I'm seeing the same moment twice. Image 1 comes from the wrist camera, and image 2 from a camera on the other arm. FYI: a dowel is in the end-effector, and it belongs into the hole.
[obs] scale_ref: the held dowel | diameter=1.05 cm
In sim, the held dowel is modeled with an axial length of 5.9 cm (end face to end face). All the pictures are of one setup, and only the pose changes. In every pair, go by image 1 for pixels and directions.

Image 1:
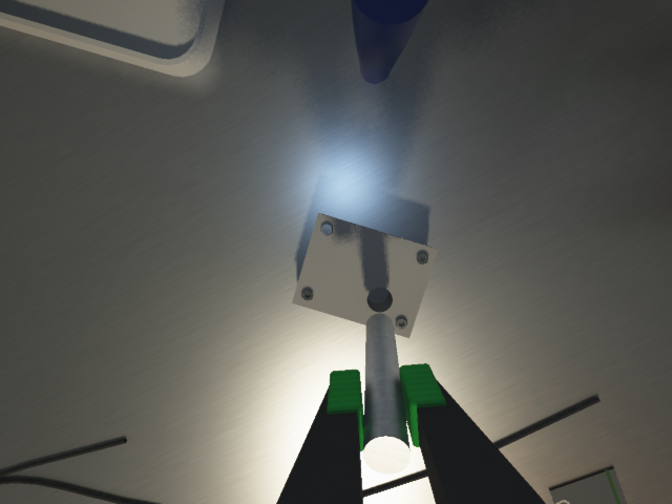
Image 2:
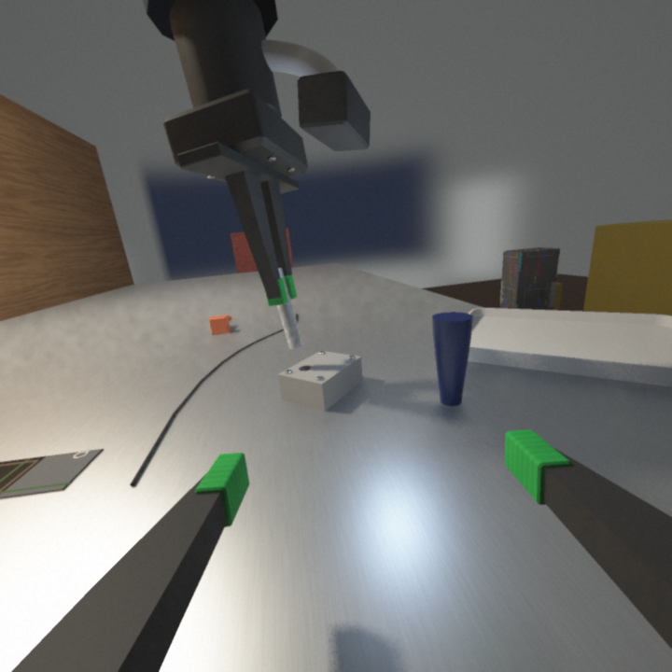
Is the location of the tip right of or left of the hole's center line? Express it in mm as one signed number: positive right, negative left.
-3.5
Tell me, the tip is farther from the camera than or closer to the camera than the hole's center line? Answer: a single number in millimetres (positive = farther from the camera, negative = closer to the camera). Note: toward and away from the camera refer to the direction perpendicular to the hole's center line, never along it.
5.3
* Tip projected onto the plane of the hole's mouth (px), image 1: (376,313)
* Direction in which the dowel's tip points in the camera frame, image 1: [0.09, -0.28, 0.96]

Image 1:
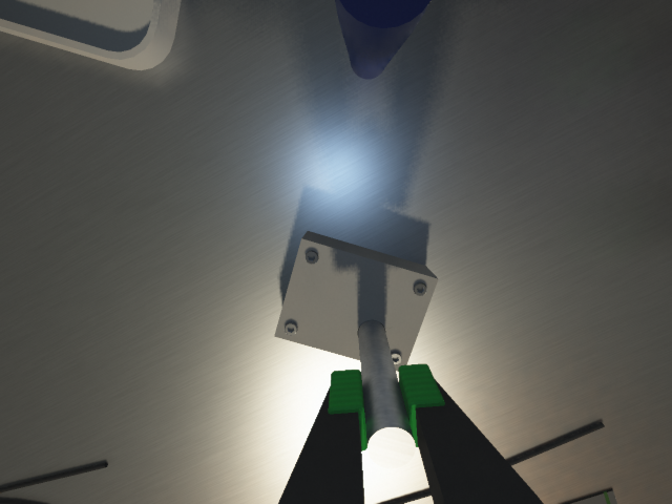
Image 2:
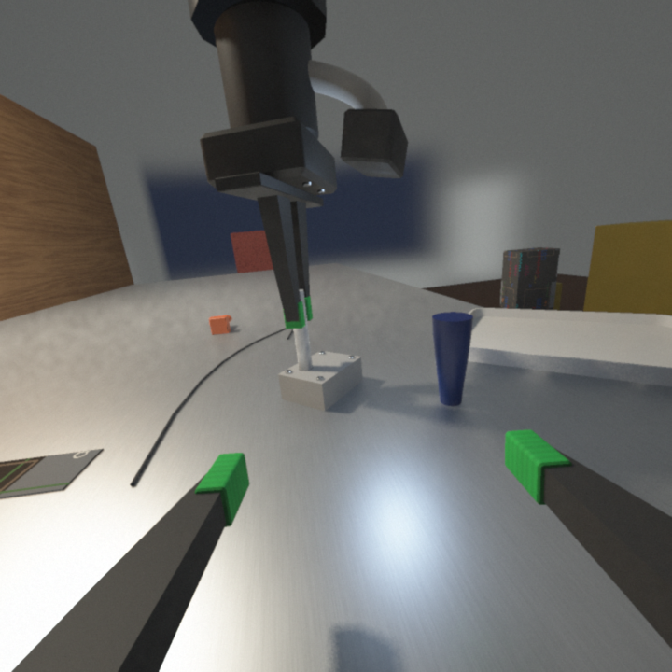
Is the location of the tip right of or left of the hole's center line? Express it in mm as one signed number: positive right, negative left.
0.0
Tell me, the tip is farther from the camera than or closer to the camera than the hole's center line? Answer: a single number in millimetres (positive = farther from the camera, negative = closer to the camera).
0.0
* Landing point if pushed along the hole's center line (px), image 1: (371,333)
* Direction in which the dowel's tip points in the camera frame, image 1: [0.02, -0.19, 0.98]

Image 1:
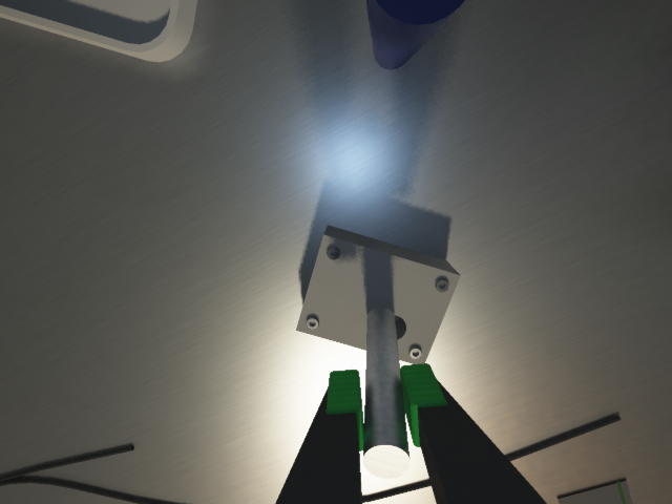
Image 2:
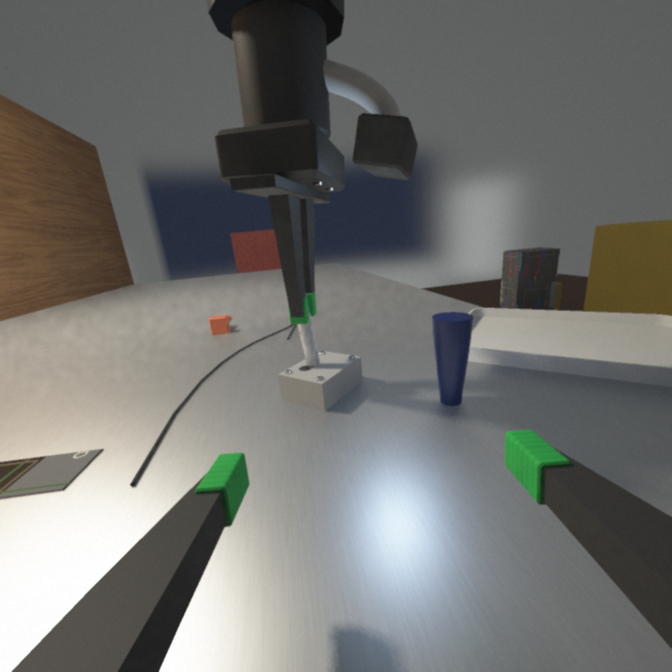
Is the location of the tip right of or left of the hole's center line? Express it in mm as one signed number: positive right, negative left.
-3.6
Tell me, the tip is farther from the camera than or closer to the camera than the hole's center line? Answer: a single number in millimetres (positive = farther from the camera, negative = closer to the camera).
-5.6
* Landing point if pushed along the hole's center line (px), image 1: (380,316)
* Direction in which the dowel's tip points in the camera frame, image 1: [0.09, -0.36, 0.93]

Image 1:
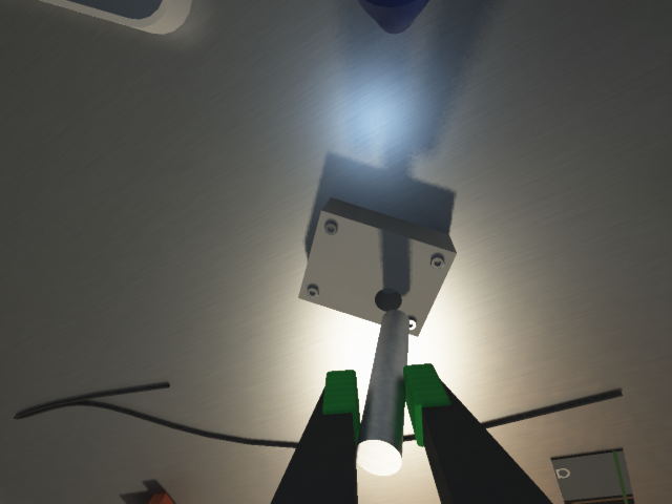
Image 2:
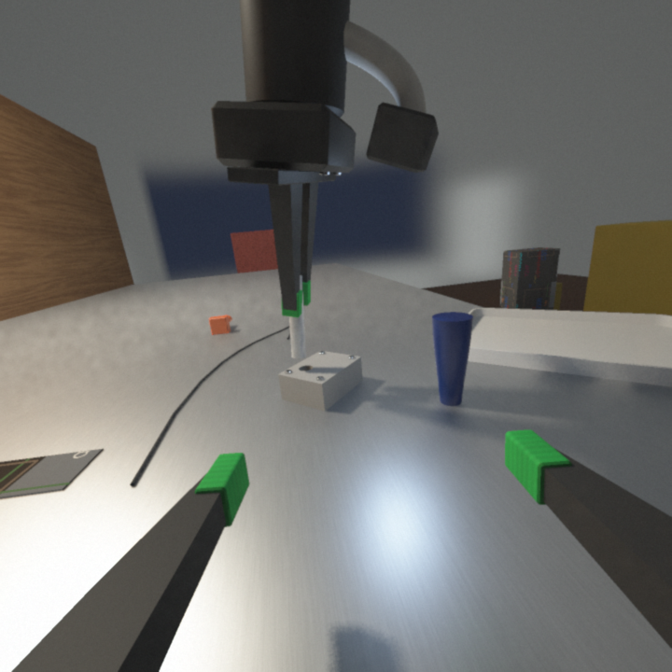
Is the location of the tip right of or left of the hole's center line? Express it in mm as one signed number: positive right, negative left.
3.1
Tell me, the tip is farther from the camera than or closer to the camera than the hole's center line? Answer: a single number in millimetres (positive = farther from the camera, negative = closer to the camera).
3.0
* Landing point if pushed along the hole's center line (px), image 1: (395,306)
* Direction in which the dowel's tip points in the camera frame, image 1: [0.22, -0.33, 0.92]
